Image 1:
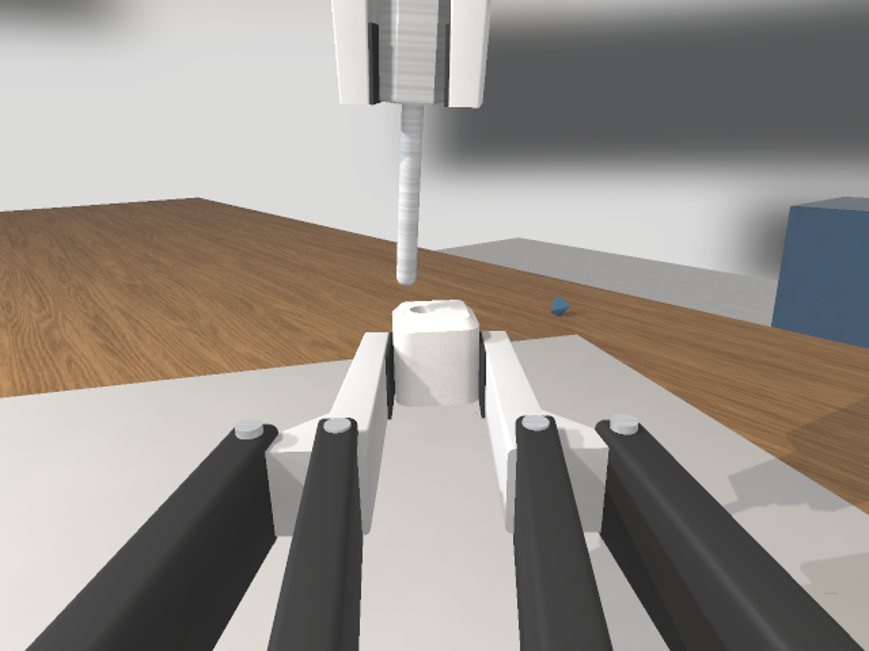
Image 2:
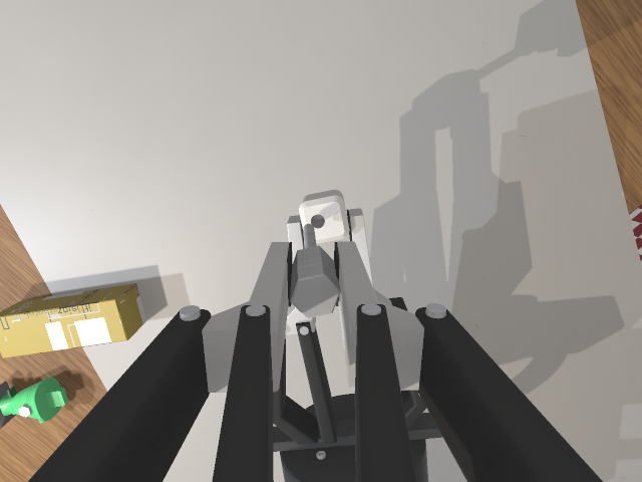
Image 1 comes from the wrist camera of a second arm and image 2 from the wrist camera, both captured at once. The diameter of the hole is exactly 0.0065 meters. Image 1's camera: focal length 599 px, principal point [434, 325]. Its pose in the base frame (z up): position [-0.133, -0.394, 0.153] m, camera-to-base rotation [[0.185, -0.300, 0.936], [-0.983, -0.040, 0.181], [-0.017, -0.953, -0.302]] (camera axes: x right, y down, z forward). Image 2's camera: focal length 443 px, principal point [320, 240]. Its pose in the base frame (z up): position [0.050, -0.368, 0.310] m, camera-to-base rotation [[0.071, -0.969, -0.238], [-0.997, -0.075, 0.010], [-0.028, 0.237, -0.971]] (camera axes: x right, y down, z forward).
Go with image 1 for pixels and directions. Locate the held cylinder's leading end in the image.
[405, 285]

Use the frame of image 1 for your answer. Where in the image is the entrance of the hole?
[422, 309]

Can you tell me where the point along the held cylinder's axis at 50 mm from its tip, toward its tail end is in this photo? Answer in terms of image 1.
[414, 68]

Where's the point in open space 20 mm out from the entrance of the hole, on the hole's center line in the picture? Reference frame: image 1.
[421, 231]

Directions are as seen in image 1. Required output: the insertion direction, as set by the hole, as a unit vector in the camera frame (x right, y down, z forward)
[0.01, 0.95, 0.32]

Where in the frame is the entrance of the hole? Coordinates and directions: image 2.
[317, 221]

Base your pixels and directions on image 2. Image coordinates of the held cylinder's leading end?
[308, 227]

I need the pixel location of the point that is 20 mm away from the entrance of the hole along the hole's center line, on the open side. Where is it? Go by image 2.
[316, 231]

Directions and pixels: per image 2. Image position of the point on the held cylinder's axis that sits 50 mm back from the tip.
[313, 273]

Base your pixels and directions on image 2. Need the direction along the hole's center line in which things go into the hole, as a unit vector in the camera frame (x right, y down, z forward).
[0.02, -0.25, 0.97]

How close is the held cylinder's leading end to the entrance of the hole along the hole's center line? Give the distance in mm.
6.6 mm

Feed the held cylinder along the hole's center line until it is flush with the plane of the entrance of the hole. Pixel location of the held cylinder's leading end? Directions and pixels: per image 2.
[309, 224]

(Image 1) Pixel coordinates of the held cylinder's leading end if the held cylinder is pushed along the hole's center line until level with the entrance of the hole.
[406, 310]

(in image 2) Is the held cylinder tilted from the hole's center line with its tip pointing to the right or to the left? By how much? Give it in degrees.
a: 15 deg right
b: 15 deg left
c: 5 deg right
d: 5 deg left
d

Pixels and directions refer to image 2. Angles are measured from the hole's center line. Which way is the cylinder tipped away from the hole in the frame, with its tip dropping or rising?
rising

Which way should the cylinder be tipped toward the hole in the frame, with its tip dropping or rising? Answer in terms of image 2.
dropping

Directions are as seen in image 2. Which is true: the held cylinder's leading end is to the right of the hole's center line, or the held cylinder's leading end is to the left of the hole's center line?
left

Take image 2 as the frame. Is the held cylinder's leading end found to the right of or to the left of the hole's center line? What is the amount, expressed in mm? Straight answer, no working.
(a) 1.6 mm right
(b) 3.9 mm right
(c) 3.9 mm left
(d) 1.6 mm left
c

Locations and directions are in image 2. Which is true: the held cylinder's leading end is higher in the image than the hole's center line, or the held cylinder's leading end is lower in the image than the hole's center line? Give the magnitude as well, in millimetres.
lower, 1.4 mm

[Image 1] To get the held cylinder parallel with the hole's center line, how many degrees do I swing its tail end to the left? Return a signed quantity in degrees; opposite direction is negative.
+4

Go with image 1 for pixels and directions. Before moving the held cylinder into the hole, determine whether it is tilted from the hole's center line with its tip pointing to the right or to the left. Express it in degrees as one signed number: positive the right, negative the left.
-4
